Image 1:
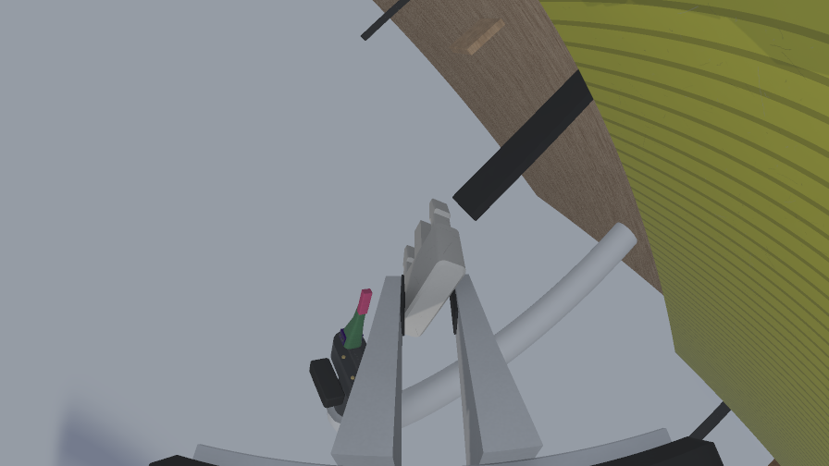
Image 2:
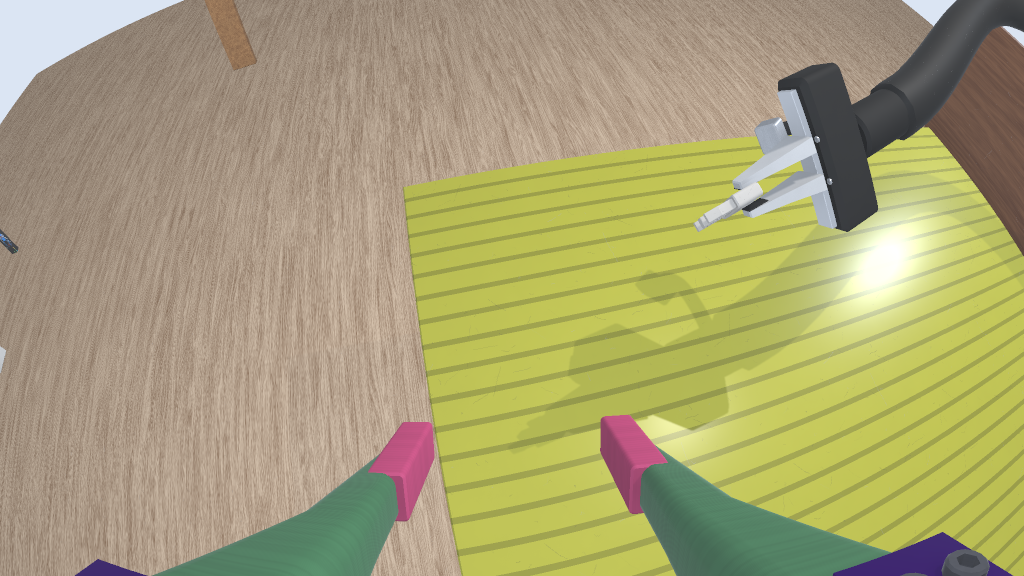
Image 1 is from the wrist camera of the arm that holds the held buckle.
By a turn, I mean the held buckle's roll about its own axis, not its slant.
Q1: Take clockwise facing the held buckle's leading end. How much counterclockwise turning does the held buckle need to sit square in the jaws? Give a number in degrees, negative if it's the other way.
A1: -26
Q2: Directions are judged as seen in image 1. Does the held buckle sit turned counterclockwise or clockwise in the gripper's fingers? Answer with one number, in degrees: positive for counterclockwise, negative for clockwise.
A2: -26
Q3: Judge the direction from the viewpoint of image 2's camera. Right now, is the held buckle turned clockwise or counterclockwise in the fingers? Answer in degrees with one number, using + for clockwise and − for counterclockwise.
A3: -26
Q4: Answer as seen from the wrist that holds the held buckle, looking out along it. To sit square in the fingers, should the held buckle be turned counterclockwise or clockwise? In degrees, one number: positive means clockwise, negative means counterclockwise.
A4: -26
